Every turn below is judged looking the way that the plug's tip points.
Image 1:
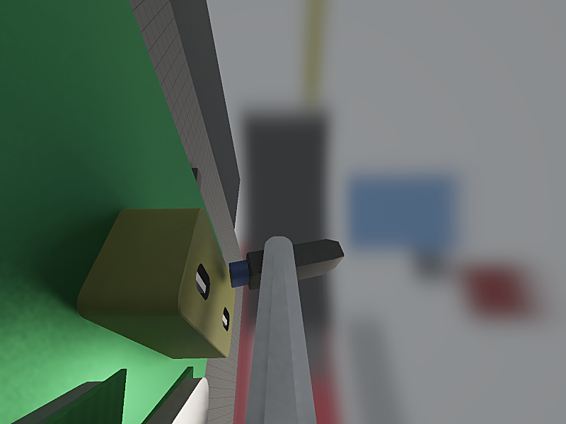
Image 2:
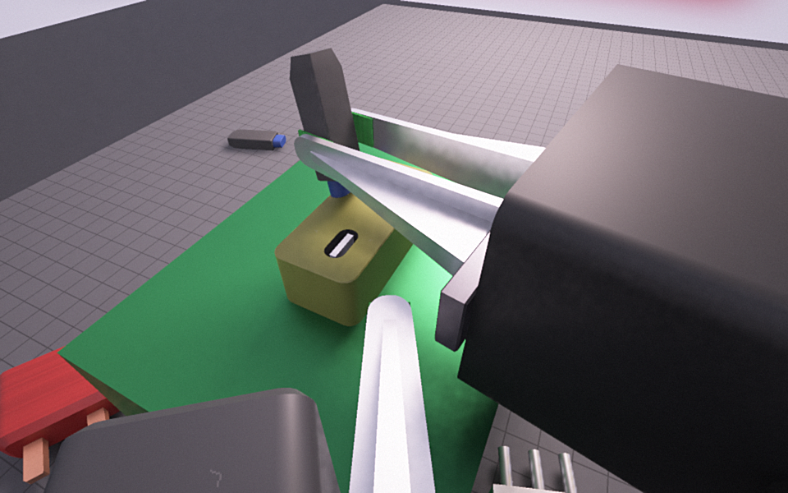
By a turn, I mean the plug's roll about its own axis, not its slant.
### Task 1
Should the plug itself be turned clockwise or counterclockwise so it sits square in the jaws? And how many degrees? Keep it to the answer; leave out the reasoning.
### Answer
Clockwise, 13°
